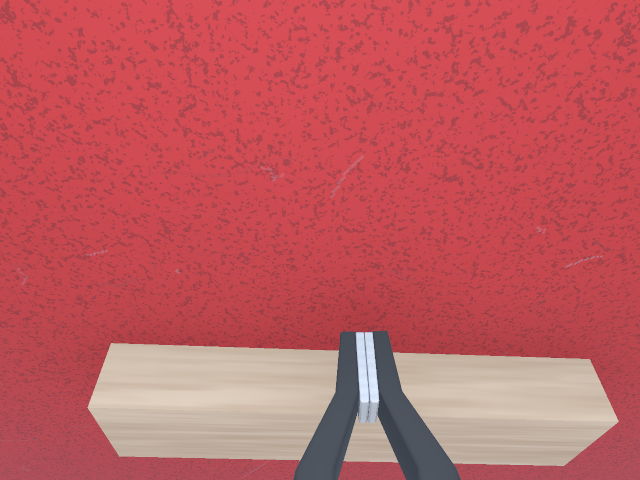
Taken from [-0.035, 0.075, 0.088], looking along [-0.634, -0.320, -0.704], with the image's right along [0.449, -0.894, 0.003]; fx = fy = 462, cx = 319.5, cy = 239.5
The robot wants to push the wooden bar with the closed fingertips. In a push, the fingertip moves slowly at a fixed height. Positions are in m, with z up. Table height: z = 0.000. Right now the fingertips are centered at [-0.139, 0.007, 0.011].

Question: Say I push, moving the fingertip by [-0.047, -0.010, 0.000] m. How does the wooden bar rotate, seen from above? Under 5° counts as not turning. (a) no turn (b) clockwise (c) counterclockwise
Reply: c

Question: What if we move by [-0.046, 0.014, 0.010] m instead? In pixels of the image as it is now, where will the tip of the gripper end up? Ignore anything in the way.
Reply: [263, 423]
